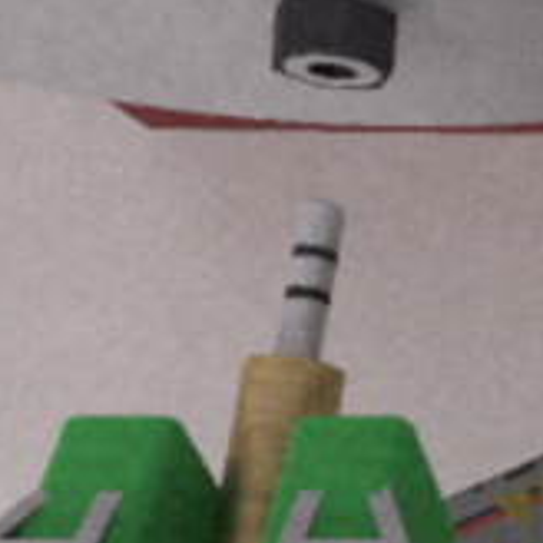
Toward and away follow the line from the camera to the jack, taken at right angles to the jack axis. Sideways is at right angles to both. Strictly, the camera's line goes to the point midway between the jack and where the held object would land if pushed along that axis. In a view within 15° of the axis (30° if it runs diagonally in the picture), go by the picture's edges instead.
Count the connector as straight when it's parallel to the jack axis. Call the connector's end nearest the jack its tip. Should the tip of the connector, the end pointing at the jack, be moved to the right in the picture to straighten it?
No
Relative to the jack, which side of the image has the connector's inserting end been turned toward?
Right
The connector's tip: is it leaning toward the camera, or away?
away
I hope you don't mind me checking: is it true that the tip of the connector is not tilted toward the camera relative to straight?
Yes
